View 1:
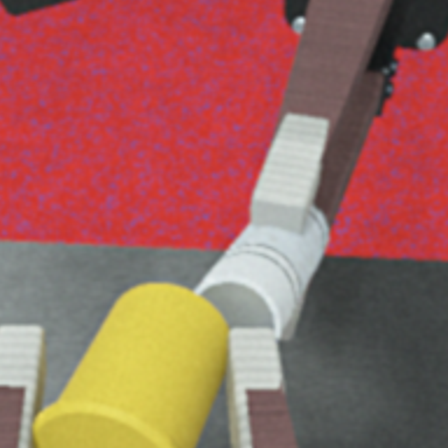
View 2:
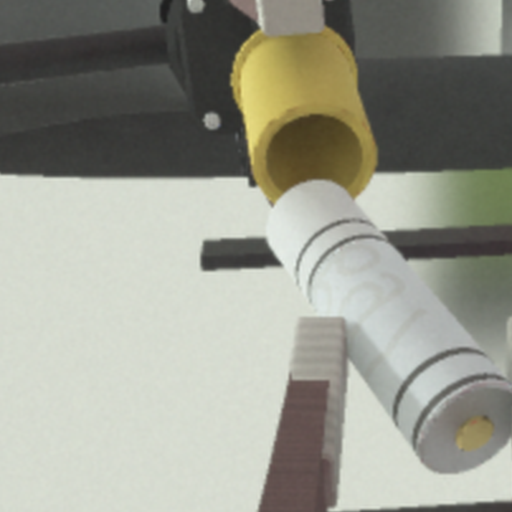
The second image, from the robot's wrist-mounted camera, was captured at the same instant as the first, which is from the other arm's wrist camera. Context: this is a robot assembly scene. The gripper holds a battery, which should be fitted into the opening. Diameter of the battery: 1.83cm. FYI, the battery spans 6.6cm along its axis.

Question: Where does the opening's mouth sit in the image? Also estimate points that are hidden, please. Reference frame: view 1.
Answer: [171, 336]
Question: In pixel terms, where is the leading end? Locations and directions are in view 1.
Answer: [231, 323]
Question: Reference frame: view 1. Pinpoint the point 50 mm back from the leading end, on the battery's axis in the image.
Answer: [280, 249]
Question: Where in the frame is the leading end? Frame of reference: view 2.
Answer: [309, 221]
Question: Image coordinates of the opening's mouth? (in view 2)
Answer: [315, 162]
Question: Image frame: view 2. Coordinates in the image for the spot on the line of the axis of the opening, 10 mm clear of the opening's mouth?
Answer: [321, 188]
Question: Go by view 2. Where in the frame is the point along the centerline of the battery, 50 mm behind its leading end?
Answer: [427, 372]
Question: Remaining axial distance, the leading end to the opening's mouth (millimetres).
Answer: 4.5 mm
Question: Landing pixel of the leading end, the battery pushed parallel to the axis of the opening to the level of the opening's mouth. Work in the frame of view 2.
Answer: [307, 209]
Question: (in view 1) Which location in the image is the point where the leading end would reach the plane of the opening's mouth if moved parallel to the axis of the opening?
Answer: [224, 338]
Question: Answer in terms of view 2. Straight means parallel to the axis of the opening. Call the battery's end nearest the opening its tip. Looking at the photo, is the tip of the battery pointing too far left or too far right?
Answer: It's pointing too far left.
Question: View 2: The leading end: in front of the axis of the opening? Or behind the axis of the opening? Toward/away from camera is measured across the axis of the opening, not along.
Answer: behind
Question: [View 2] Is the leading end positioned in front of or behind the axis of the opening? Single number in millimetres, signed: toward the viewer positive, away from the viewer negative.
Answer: -9.9
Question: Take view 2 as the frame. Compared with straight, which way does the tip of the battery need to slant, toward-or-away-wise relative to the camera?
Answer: Away from the camera
